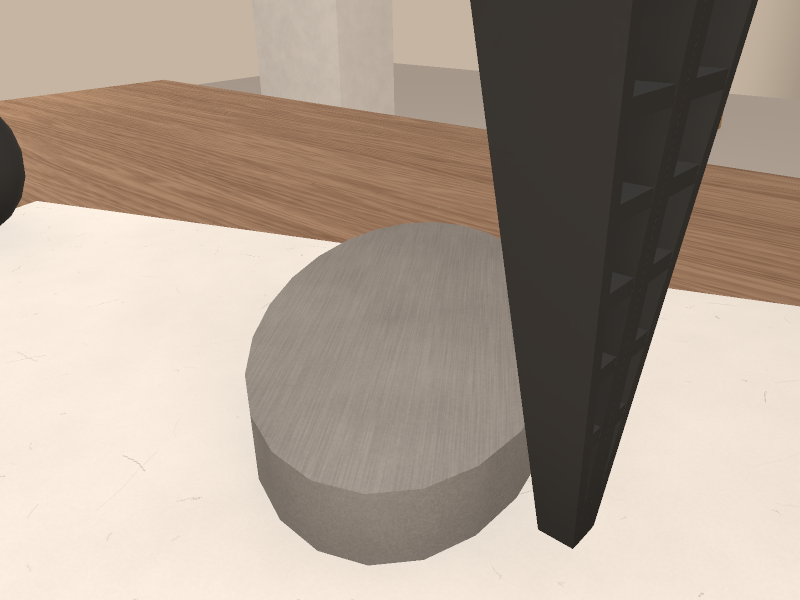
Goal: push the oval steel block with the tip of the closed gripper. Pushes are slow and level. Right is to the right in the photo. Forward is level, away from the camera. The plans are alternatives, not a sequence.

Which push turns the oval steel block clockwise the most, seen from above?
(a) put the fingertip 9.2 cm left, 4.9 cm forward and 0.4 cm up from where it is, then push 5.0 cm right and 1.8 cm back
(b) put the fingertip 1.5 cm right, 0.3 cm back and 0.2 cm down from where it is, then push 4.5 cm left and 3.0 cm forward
(b)

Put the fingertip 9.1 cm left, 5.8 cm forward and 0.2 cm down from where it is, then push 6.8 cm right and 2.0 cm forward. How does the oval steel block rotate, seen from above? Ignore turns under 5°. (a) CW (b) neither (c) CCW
b

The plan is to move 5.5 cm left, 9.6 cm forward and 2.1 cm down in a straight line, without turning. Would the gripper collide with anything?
Yes.

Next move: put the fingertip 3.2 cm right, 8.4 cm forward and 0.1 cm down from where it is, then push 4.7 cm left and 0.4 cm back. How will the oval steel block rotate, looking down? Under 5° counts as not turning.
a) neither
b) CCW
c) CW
a

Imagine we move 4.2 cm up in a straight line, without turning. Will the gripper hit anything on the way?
No.

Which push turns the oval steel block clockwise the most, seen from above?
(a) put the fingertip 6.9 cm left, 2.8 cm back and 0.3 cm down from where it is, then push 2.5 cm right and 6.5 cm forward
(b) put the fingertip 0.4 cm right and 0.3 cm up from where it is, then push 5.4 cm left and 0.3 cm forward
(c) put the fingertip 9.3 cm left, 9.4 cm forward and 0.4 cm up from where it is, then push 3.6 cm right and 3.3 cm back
(b)

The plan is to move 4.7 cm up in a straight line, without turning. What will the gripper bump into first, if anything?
Nothing

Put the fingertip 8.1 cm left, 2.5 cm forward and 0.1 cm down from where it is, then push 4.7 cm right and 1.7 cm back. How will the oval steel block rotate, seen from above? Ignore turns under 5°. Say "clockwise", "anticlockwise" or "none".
anticlockwise

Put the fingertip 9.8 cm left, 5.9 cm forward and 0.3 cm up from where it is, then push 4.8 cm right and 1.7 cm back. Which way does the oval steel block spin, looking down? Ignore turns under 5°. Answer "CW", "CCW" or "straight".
CCW

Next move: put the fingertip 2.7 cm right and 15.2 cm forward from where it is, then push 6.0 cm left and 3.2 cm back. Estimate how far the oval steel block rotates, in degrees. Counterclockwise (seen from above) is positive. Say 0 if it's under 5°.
21
